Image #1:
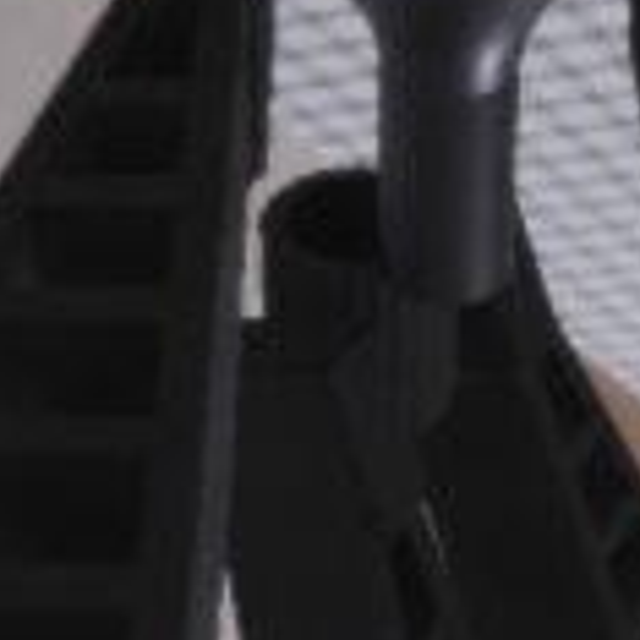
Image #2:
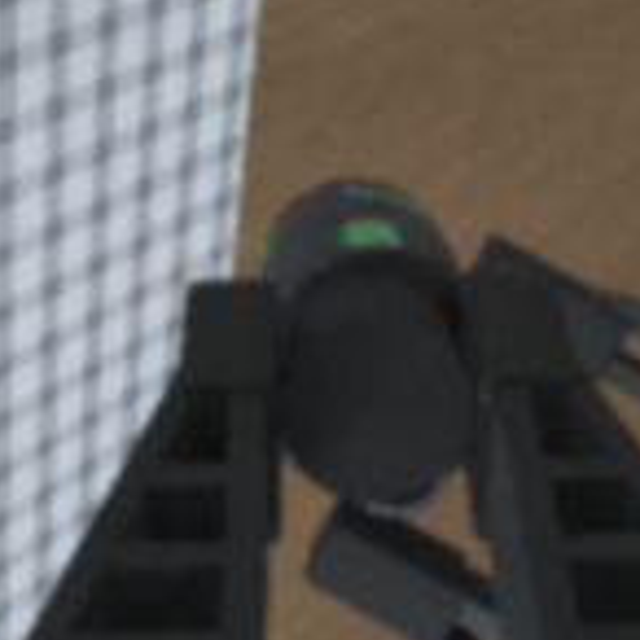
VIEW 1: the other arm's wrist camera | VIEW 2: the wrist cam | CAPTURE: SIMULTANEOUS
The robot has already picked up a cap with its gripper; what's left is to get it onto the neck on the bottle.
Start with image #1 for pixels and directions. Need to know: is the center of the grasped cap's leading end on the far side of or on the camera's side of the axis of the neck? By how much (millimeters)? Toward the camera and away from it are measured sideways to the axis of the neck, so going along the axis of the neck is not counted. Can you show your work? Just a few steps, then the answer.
Image #1: leading end at (357, 218), neck at (445, 266)
Image #2: leading end at (367, 364), neck at (397, 463)
Let g be the gap along the axis, d the offset away from image #1's camera, and s the offset to the right in image #1
s ≈ -7.5 mm
In image #1 it looks -3.9 mm out along the axis: 0.81 g - 0.58 d - 0.01 s = -3.9
In image #2 it looks -0.6 mm across the axis (right is positive): -0.75 d - 0.66 s = -0.6
Solving: g = 0.4 mm, d = 7.4 mm
Answer: 7.4 mm to the far side
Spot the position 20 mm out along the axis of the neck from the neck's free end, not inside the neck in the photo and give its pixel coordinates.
(441, 454)
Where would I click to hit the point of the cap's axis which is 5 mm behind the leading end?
(358, 266)
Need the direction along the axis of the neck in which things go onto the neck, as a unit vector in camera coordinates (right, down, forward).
[0.00, -0.87, -0.49]
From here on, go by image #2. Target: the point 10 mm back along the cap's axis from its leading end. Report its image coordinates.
(372, 388)
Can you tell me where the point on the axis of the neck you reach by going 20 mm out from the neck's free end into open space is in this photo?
(410, 524)
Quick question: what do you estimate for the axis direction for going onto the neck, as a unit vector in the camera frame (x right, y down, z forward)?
[-0.01, -0.23, 0.97]
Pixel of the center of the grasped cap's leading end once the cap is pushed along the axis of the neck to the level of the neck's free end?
(367, 363)
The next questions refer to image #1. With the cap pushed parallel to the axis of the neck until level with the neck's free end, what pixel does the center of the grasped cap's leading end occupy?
(357, 216)
